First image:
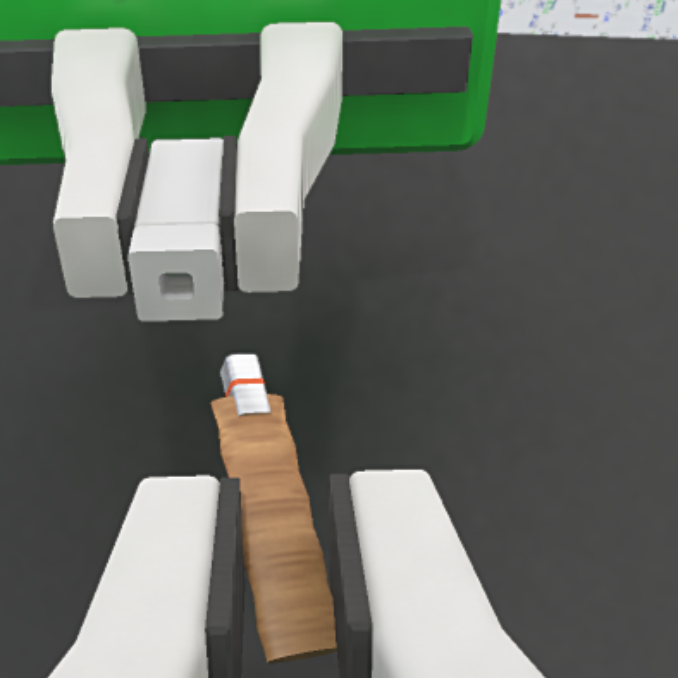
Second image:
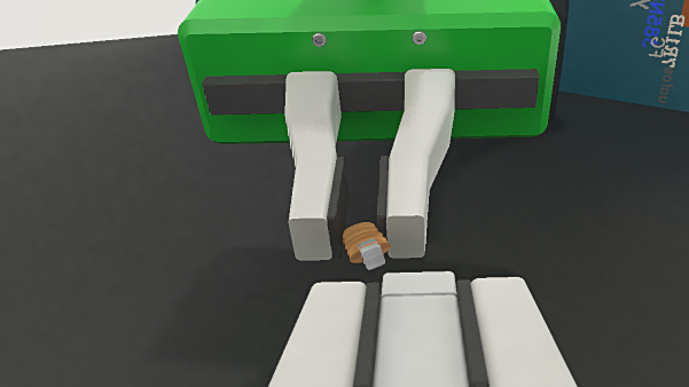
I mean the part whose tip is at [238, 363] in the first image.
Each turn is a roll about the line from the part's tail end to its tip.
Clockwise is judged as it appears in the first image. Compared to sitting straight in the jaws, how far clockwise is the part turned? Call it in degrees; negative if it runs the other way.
+17
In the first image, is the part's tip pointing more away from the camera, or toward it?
away
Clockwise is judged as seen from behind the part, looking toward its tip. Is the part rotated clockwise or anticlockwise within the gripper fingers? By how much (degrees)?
17° clockwise
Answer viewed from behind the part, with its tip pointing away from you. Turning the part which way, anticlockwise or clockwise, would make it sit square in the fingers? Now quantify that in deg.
17° anticlockwise
